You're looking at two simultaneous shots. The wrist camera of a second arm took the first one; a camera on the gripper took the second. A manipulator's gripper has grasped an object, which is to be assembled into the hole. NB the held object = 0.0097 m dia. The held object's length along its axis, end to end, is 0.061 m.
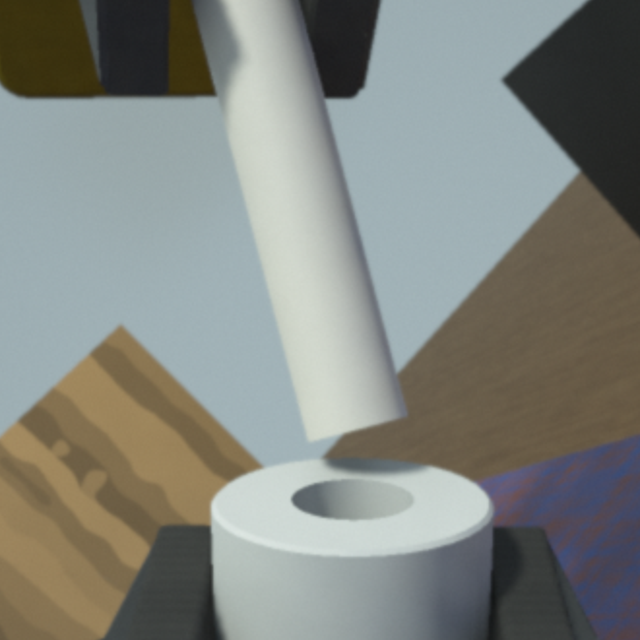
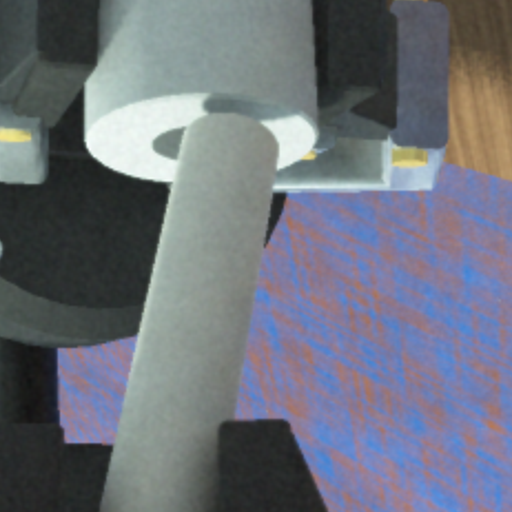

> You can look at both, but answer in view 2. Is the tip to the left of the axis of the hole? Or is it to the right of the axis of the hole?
Right
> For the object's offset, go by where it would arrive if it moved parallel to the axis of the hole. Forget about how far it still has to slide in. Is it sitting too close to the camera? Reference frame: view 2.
Yes
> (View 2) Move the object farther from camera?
Yes
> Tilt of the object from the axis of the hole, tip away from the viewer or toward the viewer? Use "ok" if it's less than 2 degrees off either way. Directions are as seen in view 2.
Away
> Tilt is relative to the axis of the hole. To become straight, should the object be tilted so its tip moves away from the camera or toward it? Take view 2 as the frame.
It should be tilted so its tip moves toward the camera.
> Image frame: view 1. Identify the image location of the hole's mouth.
(352, 498)
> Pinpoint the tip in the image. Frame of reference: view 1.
(358, 428)
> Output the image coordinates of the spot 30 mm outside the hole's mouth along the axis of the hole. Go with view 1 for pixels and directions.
(354, 146)
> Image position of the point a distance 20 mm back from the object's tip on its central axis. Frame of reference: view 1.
(304, 223)
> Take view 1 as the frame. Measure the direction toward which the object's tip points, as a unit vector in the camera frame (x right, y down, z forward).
[0.25, 0.97, 0.02]
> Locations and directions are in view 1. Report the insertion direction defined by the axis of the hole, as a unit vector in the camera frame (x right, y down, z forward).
[-0.01, 0.96, 0.29]
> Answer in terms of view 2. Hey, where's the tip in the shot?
(230, 146)
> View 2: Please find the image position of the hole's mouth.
(202, 144)
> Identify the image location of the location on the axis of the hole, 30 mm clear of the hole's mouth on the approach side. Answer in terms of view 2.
(210, 423)
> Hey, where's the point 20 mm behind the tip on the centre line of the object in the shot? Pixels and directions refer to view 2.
(198, 312)
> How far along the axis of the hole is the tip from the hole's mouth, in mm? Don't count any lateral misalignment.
3.8 mm
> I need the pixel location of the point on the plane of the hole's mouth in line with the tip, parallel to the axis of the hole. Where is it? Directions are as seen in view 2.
(229, 110)
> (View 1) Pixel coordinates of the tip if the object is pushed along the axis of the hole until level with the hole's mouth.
(357, 466)
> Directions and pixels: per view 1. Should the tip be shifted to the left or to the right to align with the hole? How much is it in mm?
0.4 mm left
